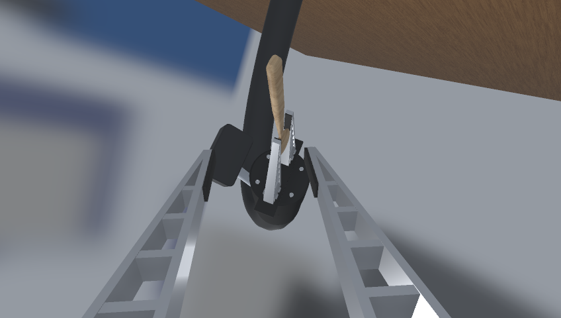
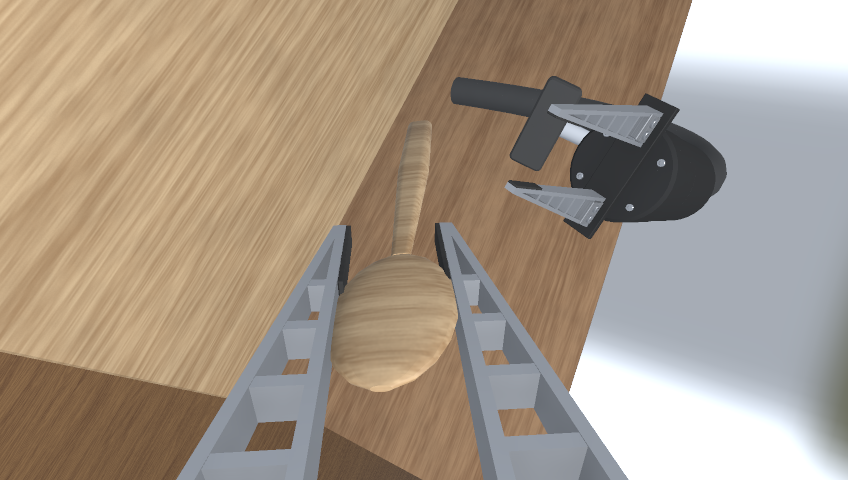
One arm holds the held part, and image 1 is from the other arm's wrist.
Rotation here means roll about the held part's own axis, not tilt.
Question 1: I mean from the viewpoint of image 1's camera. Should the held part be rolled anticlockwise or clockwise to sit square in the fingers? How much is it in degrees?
8° anticlockwise

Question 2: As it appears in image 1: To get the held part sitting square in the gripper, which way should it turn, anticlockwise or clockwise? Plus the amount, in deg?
8° anticlockwise

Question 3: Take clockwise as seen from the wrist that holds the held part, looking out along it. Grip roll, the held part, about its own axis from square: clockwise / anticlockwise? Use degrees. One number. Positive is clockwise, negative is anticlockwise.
-8
